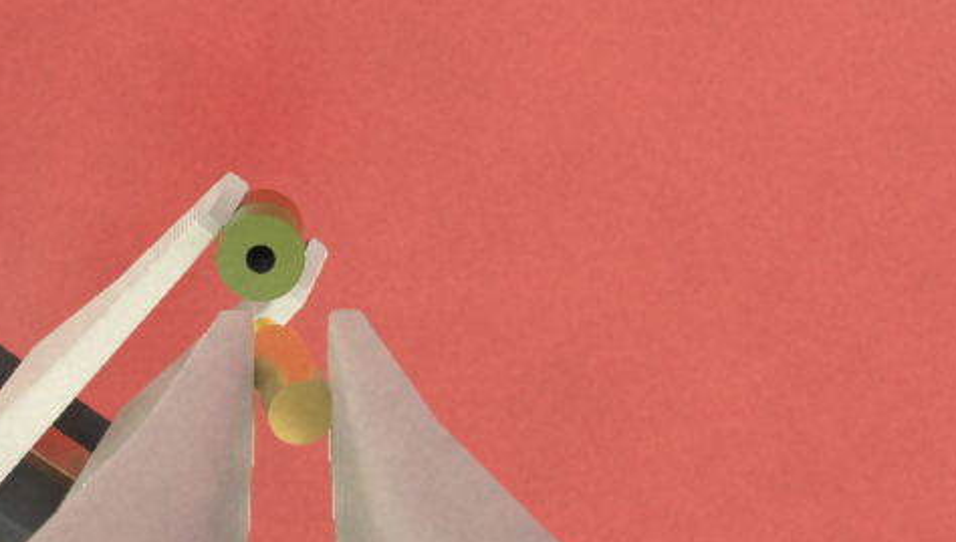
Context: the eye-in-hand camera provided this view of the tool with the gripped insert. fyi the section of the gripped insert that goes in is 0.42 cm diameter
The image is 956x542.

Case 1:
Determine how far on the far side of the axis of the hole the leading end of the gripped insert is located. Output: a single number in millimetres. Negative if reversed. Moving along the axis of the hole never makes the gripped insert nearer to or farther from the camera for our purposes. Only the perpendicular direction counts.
6
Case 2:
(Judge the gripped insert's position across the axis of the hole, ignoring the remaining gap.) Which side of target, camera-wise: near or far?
Far.
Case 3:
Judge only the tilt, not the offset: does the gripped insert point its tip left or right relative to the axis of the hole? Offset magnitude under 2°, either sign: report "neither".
left
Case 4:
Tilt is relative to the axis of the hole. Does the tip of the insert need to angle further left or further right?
Further right
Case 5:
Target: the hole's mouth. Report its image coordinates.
(260, 259)
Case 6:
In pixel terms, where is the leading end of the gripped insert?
(263, 329)
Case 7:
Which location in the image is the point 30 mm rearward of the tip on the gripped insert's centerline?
(301, 409)
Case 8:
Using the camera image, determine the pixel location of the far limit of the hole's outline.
(259, 272)
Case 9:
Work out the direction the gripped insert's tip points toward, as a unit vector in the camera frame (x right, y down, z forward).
[-0.22, -0.32, 0.92]
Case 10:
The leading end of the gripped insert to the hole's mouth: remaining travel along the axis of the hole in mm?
Hard to tell when looking along the axis: about 10 to 27 mm. A look from the side would settle it.
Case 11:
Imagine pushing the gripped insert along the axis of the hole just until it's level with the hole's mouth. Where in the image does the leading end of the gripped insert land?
(266, 291)
